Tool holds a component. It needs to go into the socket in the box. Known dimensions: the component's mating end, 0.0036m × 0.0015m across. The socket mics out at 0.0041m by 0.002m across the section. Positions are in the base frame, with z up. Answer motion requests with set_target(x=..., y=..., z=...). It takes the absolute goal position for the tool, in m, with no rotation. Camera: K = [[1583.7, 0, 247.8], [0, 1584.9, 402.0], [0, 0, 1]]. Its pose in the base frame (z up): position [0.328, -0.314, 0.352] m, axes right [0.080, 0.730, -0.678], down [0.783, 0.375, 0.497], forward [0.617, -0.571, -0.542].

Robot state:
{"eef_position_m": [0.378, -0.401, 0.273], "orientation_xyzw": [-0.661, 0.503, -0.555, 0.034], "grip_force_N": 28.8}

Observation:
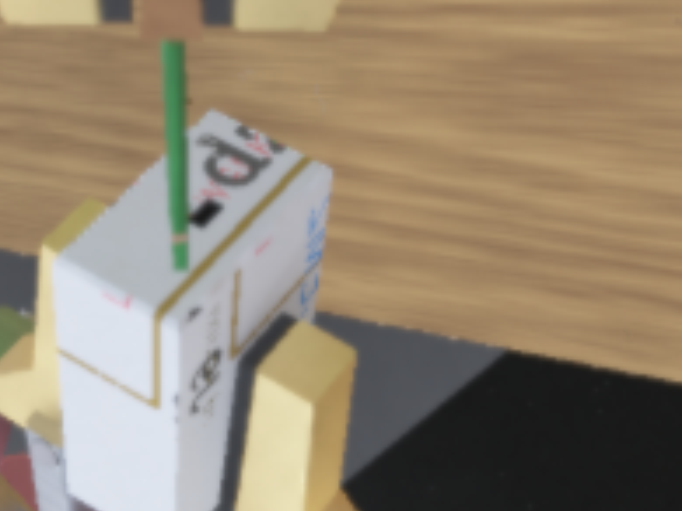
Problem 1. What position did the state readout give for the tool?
[0.378, -0.401, 0.273]
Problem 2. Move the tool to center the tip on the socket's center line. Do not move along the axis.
set_target(x=0.375, y=-0.409, z=0.260)
